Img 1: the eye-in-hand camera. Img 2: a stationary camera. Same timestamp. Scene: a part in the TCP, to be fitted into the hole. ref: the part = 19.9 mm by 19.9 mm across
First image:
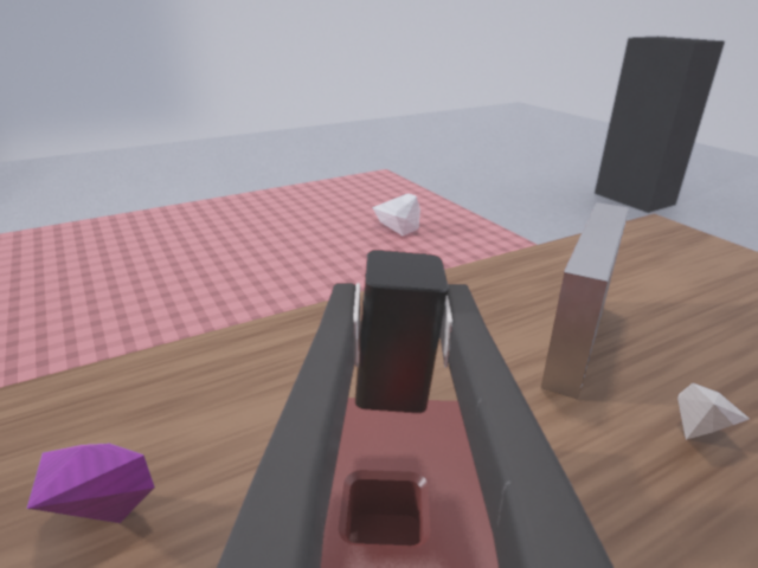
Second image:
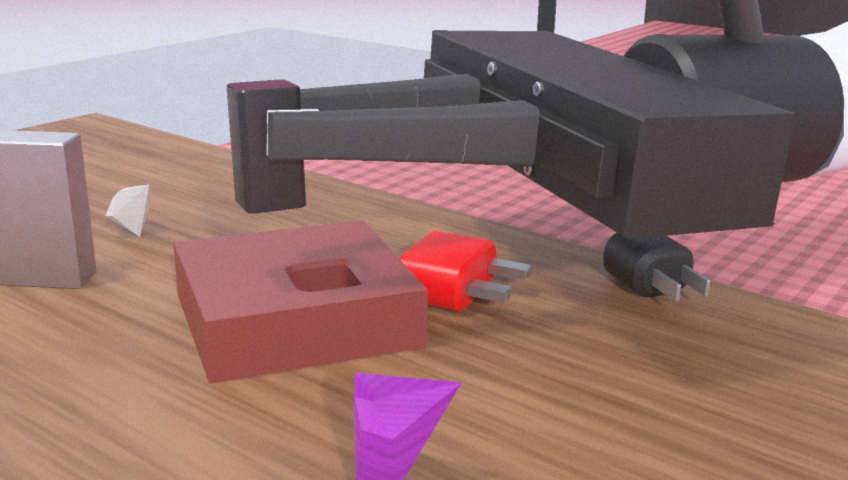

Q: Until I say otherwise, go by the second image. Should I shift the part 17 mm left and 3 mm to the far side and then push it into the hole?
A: No. That move goes the wrong way. Swing the part's upper end 5 deg to the near side, pivoting on its tip. Move the part 17 mm right and 3 mm to the far side. Then slide it straight in.
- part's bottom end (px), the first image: (390, 388)
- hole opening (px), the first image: (384, 506)
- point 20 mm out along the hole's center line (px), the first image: (385, 455)
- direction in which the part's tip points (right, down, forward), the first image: [-0.09, 0.87, 0.49]
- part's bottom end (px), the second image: (270, 203)
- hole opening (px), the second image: (325, 274)
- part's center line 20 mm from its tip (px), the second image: (266, 143)
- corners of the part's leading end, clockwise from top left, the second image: (235, 200), (290, 193), (306, 207), (248, 214)
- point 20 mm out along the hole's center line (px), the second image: (324, 219)
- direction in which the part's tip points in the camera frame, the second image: [0.02, 0.95, 0.30]
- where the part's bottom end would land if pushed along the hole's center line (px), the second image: (273, 280)
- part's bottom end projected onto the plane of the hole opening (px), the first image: (388, 456)
